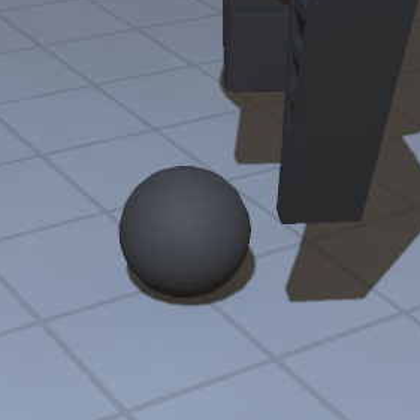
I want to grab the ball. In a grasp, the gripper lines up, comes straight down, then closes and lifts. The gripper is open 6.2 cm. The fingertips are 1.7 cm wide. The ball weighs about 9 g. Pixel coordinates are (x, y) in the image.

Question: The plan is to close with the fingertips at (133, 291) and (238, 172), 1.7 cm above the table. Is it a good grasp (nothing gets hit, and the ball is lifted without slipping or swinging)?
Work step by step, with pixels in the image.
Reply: Way in: clear.
The fingers overlap it by 1.3 cm from their tips.
Width at the pads: 2.9 cm
Once gripped, the pads press on it about 10° from head-on.
Weight: about 9 g
Center of mass: (185, 231), 0.2 cm horizontally from the middle of where it's gripped
The pads can hold that.
Answer: Yes
